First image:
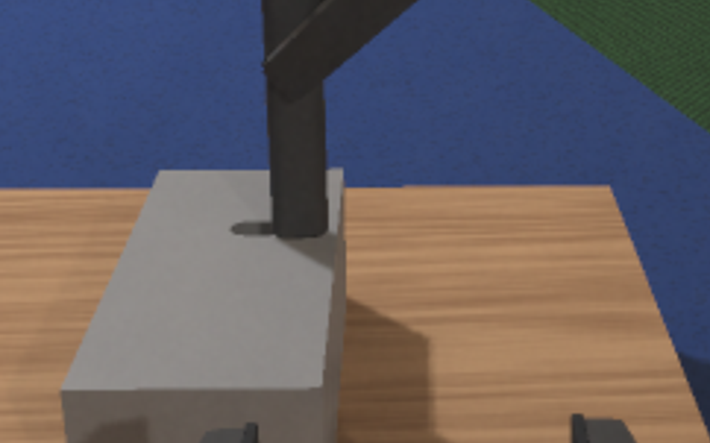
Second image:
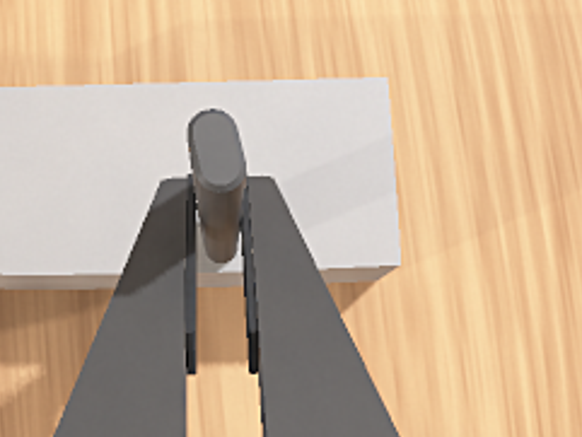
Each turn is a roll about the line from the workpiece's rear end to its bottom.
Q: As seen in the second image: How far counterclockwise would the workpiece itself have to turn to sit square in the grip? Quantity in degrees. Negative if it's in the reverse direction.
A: -12

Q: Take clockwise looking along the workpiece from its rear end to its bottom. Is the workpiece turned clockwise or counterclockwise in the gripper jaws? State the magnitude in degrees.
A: 12 degrees counterclockwise

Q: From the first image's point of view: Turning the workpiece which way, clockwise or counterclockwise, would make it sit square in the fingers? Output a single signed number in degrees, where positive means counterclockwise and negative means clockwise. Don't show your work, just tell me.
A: -12

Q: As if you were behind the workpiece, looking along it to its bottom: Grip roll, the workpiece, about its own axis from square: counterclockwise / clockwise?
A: counterclockwise
